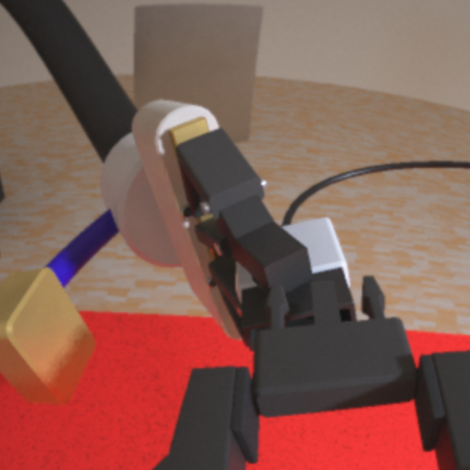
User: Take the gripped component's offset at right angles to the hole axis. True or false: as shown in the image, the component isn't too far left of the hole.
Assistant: True

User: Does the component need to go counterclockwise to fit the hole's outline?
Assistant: Yes

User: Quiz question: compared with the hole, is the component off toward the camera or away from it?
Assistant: Toward it

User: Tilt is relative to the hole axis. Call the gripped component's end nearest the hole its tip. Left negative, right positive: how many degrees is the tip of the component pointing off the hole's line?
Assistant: 4°

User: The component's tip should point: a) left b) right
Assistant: a

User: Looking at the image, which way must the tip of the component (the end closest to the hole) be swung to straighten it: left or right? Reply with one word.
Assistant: left
